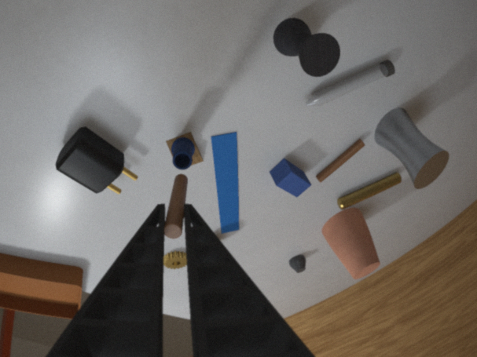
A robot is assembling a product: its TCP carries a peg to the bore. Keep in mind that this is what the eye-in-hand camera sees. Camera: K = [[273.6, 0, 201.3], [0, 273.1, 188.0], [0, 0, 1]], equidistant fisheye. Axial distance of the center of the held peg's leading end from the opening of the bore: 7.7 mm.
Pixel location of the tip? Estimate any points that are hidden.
[181, 179]

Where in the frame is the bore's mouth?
[182, 160]

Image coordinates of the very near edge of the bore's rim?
[182, 153]

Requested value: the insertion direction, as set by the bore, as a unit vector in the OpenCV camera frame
[-0.05, -0.43, 0.90]

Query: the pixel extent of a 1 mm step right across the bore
1.6

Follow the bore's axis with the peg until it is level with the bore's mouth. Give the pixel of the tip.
[181, 174]

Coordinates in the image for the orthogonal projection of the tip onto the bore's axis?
[182, 165]

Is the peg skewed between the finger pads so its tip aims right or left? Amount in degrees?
right, 5 deg

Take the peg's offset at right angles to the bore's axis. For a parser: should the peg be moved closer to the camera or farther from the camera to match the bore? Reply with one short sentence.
It should be moved closer to the camera.

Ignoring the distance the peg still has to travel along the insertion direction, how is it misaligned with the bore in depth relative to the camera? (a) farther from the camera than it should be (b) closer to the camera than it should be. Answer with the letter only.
a

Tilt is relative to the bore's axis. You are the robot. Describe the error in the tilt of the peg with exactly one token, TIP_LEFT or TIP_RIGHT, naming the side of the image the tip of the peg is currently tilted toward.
TIP_RIGHT

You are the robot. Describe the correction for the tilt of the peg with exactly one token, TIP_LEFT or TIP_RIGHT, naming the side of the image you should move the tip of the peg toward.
TIP_LEFT

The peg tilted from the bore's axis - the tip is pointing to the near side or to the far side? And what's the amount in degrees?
0 deg

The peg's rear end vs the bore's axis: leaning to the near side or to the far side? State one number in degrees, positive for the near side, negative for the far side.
0
